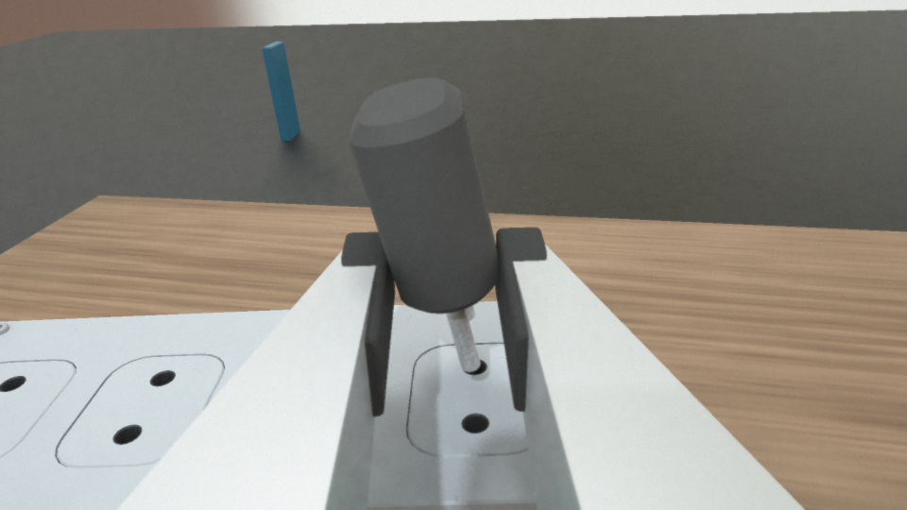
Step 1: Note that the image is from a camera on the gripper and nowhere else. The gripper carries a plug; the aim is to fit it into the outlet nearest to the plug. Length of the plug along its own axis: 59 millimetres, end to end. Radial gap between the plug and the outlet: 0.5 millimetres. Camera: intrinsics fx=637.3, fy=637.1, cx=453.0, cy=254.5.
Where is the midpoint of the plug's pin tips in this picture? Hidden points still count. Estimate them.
(469, 341)

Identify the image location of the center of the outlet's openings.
(475, 393)

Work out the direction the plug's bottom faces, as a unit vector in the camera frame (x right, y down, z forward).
[0.23, 0.84, 0.48]

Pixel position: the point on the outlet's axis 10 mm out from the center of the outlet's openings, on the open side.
(472, 359)

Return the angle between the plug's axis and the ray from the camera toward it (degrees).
53.2 deg

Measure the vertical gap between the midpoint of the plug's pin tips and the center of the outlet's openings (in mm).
8.5 mm

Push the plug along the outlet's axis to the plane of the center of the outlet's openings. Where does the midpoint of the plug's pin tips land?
(471, 368)

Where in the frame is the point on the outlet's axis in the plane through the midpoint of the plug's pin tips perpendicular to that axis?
(473, 364)

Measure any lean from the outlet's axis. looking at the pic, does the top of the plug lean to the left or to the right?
left

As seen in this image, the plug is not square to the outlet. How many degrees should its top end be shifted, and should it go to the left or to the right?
9.5 degrees, to the right

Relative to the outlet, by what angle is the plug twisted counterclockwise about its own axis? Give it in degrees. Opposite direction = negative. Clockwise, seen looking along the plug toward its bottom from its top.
2.8

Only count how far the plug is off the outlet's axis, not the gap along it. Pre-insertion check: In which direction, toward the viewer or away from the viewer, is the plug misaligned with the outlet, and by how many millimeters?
Away from the viewer, 8.8 mm

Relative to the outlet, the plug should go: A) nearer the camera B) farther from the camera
A
